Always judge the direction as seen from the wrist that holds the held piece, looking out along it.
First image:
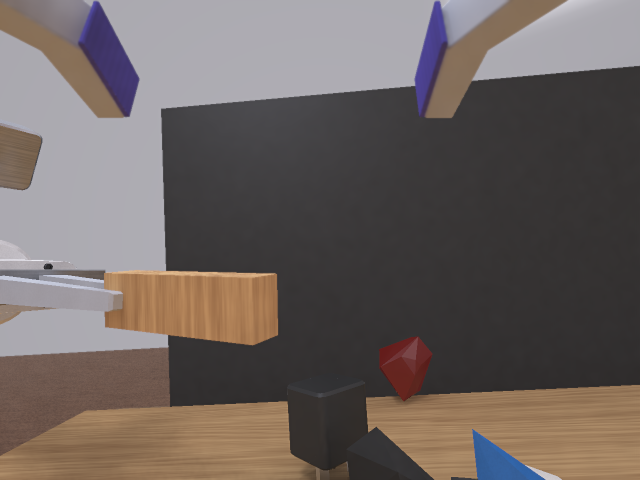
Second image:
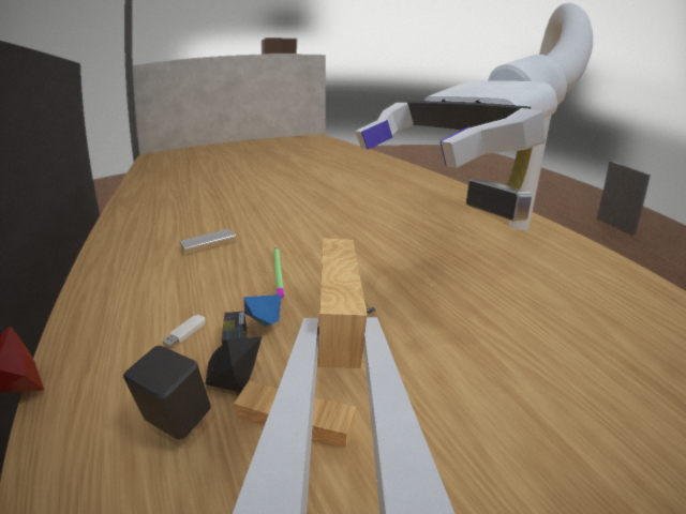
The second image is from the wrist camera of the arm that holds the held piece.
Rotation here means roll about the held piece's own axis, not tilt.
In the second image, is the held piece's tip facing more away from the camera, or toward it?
Away
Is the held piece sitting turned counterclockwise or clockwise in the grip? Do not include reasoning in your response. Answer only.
Clockwise
